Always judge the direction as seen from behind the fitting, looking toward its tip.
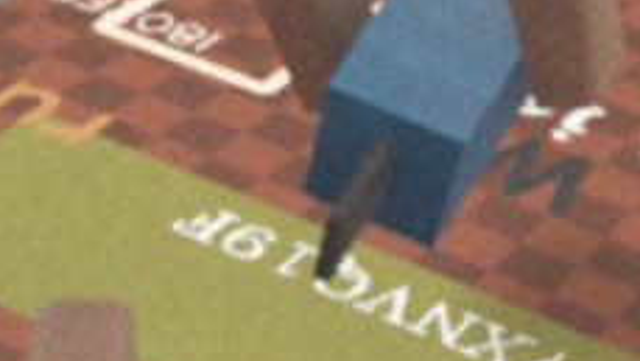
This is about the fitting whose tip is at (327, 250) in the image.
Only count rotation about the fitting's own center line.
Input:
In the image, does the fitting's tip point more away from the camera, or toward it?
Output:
Toward

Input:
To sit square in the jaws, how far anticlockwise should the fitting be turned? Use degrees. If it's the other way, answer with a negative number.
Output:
-28
